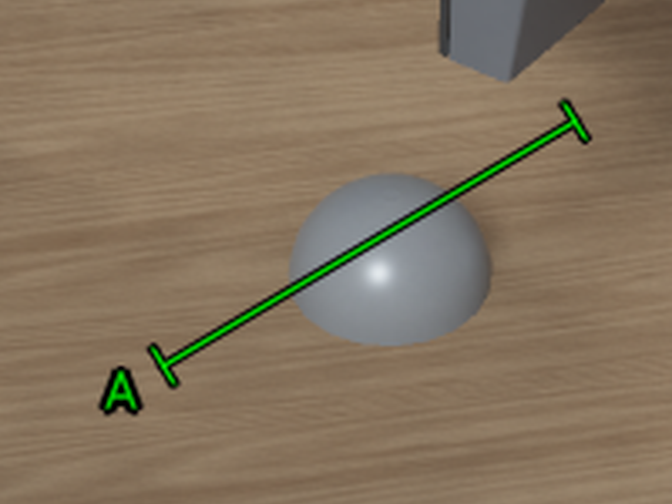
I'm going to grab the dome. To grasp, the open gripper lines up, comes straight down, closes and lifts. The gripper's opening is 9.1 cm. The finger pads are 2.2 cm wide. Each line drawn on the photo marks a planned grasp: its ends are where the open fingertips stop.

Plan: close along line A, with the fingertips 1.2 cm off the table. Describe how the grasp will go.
It slips out of the fingers as they lift.
